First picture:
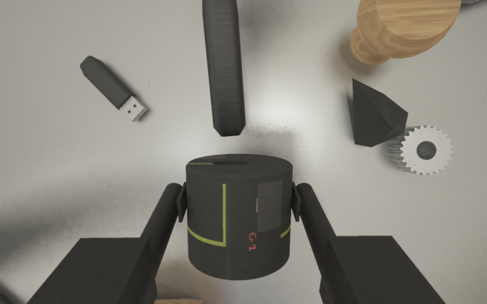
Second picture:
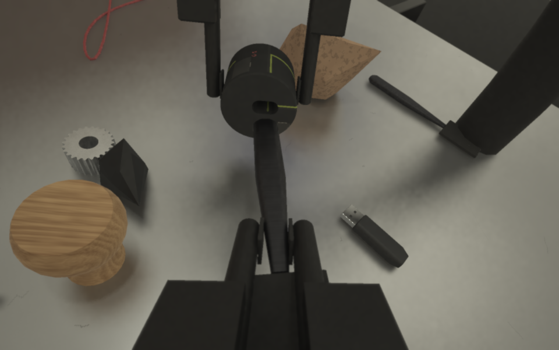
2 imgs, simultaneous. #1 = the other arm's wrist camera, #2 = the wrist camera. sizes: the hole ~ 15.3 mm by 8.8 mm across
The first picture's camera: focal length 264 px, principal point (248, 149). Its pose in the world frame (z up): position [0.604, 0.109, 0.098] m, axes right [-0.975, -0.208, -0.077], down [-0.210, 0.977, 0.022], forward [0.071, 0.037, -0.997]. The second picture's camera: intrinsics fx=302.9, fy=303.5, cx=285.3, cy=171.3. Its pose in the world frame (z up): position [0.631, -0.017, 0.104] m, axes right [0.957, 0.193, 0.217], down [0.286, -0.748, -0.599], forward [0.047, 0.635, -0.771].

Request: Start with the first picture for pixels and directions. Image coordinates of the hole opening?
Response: (231, 162)
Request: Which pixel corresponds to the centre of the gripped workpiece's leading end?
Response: (230, 135)
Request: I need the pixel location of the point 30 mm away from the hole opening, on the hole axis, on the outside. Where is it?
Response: (231, 89)
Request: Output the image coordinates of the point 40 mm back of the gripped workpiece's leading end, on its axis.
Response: (221, 32)
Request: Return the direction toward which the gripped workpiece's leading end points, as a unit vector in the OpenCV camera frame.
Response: [0.07, 0.97, 0.23]
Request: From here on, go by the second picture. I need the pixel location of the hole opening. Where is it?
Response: (265, 107)
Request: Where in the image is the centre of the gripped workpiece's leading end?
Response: (264, 122)
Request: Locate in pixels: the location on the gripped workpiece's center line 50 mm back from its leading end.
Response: (271, 183)
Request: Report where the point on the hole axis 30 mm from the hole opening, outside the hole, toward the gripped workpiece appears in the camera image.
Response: (263, 140)
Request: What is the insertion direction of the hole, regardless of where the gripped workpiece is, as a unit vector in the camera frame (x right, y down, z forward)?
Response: [-0.02, -0.70, 0.71]
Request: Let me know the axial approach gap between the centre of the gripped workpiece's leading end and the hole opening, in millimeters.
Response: 11.3 mm
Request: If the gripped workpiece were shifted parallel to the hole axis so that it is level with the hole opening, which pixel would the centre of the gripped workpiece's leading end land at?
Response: (265, 110)
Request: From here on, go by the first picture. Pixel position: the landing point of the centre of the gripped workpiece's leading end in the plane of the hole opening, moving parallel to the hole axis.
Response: (230, 161)
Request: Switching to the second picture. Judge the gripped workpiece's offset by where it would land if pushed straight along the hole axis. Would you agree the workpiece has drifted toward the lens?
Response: No
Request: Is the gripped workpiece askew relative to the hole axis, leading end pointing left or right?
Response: left
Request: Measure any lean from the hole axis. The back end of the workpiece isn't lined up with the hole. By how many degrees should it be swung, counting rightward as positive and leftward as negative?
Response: -5°
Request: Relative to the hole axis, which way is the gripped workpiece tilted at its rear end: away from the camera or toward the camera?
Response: toward
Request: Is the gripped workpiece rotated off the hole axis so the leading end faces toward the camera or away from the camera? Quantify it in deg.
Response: away, 4°
